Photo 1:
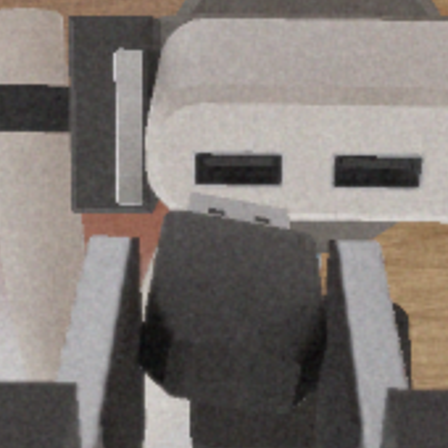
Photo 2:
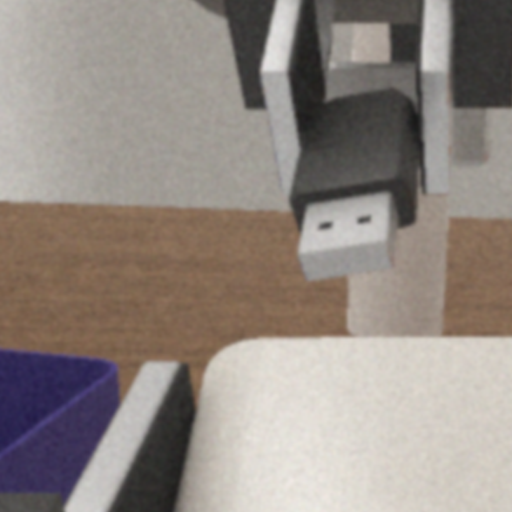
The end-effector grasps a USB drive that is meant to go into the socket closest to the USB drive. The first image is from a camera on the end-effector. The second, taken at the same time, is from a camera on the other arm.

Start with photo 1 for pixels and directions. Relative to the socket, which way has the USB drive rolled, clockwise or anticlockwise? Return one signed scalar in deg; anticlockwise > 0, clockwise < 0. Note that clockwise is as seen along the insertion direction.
-10
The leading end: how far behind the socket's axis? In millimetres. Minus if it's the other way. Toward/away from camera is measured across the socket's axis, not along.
-4.7
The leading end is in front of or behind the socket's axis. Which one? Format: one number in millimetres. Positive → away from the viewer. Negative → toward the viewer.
-4.7
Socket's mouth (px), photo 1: (238, 169)
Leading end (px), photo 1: (236, 217)
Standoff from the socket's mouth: 25.1 mm
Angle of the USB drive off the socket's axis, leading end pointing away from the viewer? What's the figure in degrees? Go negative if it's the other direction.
6
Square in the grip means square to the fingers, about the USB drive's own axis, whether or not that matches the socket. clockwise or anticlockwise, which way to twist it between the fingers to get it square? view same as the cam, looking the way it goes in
anticlockwise
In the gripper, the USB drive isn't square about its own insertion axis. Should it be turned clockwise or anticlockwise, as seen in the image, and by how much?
anticlockwise, 10°
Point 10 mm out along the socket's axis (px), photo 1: (237, 199)
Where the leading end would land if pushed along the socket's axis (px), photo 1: (237, 137)
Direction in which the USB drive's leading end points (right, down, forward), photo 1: [0.03, -0.46, 0.89]
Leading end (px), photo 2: (345, 261)
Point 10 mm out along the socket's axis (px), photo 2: (333, 316)
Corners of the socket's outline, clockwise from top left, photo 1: (194, 153), (282, 154), (281, 185), (194, 184)
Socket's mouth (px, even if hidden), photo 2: (326, 379)
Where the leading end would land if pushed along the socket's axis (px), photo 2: (329, 407)
